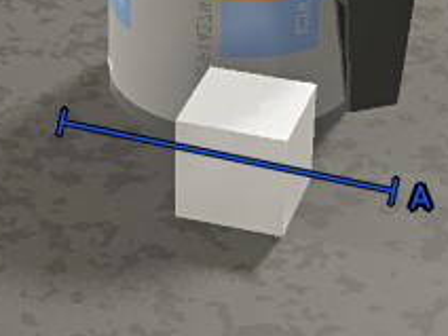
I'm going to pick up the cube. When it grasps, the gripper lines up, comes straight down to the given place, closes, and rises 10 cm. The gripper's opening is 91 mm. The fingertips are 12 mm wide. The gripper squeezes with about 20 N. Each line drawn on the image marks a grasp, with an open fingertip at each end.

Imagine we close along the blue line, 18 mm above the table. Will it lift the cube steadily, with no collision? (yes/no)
yes
